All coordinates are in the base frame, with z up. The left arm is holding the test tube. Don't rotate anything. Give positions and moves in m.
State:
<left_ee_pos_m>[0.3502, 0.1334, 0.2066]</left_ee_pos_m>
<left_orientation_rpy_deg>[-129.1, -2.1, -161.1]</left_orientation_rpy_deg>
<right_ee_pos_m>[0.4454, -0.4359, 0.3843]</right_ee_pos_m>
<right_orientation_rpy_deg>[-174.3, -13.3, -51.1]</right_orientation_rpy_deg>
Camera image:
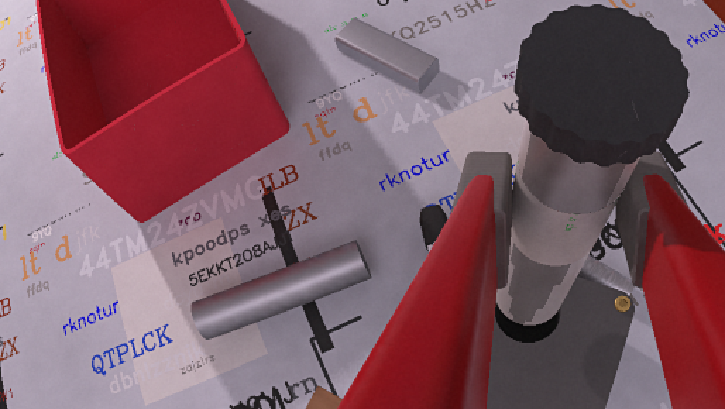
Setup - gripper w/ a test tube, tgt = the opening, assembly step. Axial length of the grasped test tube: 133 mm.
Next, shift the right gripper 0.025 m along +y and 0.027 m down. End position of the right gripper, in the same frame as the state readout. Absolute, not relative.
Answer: [0.4454, -0.4109, 0.3573]
